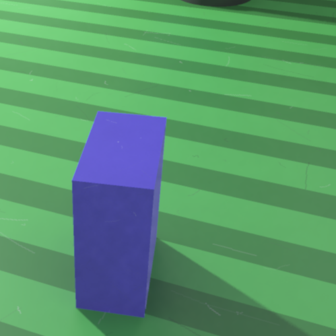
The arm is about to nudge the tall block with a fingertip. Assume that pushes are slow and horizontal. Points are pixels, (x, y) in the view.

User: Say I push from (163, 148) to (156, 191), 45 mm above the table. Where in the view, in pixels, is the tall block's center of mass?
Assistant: (120, 213)

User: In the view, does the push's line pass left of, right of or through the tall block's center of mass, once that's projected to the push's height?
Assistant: Right of it

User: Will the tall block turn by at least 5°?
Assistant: Yes.
